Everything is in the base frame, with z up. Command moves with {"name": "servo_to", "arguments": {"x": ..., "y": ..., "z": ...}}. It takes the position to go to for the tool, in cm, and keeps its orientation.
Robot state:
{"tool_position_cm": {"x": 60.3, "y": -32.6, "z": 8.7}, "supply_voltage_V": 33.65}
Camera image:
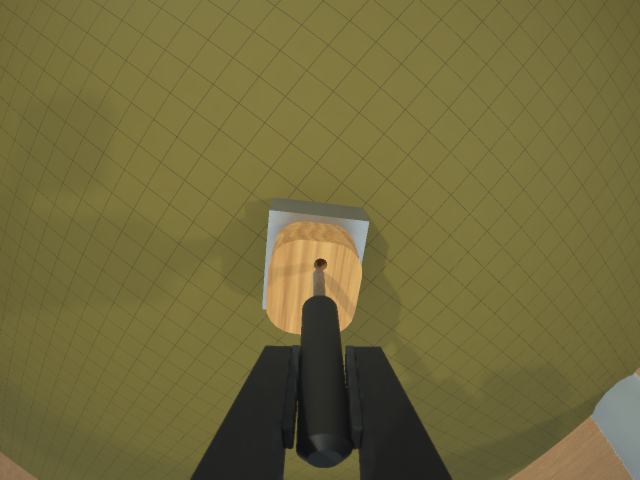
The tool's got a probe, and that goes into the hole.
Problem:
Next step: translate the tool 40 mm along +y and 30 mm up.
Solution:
{"name": "servo_to", "arguments": {"x": 60.3, "y": -28.6, "z": 11.7}}
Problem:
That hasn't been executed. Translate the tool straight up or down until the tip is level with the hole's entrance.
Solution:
{"name": "servo_to", "arguments": {"x": 60.3, "y": -32.6, "z": 8.6}}
